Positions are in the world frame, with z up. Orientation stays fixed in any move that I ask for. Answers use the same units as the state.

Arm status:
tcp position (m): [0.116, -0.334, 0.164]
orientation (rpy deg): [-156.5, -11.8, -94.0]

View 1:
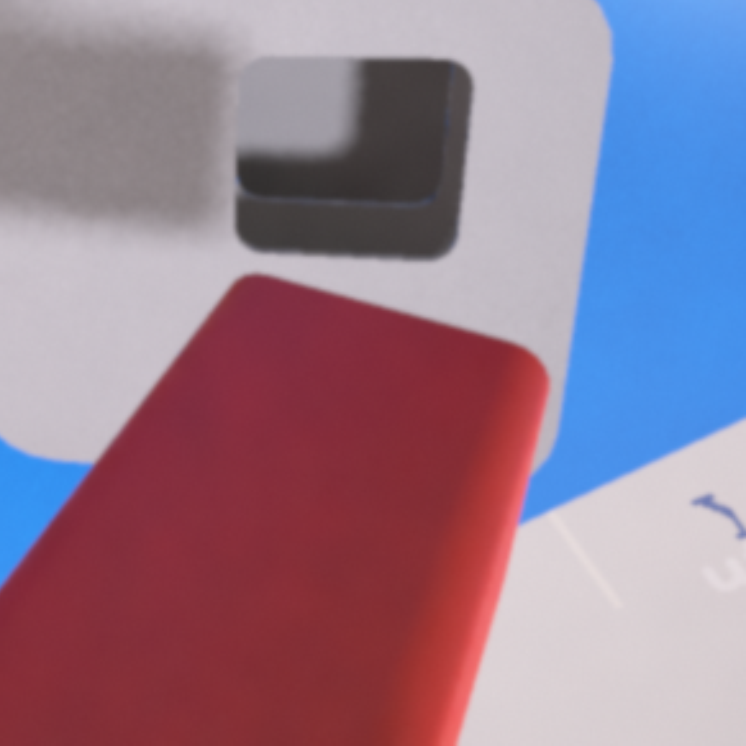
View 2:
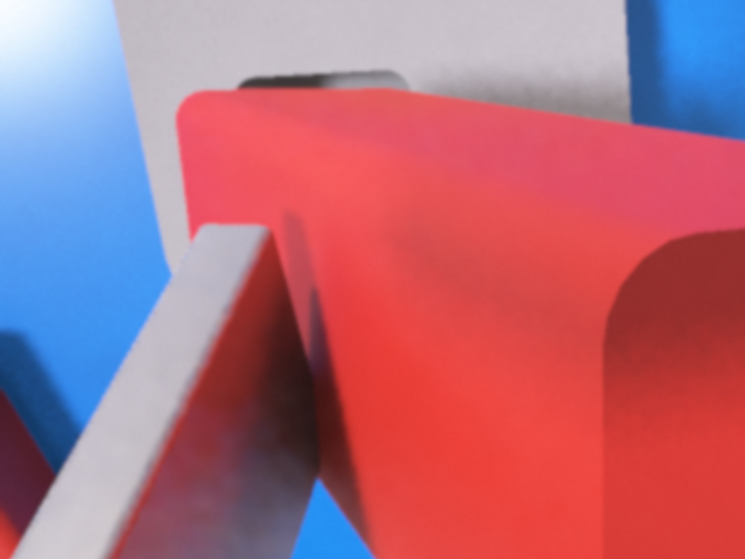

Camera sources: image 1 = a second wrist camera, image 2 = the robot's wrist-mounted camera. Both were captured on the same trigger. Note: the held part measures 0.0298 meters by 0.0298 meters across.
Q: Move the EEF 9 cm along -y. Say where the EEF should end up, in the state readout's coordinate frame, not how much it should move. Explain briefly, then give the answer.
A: Now at [0.116, -0.334, 0.164]
Move by [0.000, -0.090, 0.000]
x: 0.116 + 0.000 = 0.116
y: -0.334 - 0.090 = -0.424
z: 0.164 + 0.000 = 0.164
=> [0.116, -0.424, 0.164]

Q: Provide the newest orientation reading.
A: [-156.5, -11.8, -94.0]
